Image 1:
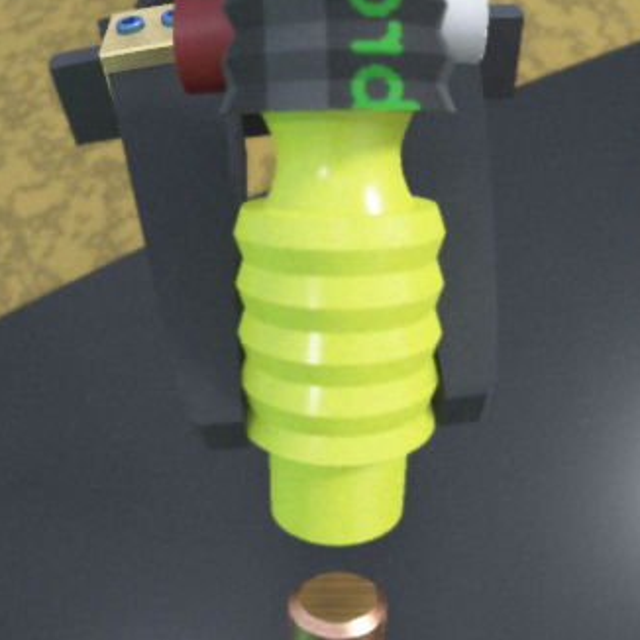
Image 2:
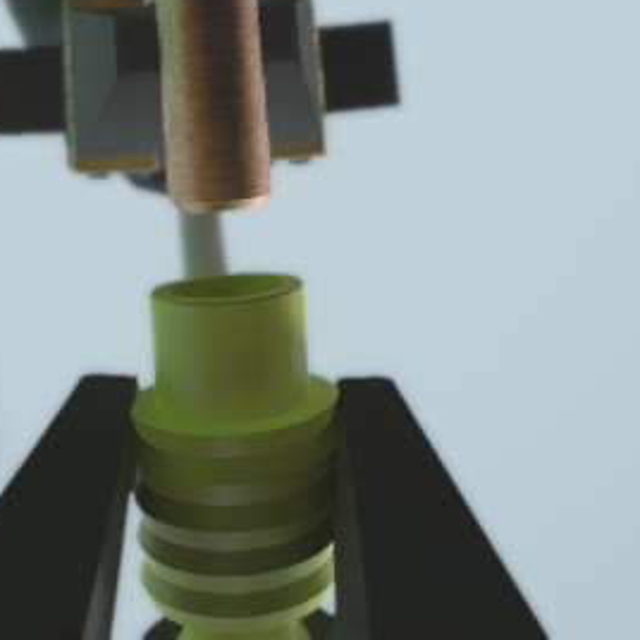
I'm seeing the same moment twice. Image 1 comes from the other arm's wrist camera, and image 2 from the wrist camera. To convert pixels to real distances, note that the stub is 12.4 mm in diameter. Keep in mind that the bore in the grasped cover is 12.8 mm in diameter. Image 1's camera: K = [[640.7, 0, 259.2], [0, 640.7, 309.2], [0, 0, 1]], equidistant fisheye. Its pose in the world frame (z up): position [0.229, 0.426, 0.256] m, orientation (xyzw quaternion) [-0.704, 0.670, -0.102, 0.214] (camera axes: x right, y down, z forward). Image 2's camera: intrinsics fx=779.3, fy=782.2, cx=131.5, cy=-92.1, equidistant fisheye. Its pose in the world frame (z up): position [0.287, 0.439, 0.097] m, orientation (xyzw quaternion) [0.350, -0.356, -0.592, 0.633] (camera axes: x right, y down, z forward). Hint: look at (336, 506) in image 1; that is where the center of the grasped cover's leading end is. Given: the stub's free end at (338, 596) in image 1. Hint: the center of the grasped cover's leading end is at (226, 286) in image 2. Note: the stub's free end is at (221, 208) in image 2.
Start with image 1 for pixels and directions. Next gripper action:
Shift the grasped cover 1 mm right and 9 mm toward the camera. Then guide it straight on.
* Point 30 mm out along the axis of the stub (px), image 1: (343, 378)
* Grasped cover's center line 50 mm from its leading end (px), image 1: (337, 103)
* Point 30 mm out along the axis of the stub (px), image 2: (233, 439)
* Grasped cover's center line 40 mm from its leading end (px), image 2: (240, 590)
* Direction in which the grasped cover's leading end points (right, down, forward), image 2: [-0.06, -0.95, 0.29]
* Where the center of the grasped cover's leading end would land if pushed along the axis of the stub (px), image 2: (222, 214)
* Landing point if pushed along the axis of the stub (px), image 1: (335, 554)
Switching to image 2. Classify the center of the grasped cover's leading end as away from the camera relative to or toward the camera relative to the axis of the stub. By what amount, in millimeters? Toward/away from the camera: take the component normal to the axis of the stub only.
Toward, 9 mm
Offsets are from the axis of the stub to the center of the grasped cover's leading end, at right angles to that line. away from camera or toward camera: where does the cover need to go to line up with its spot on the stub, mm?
away from camera, 9 mm
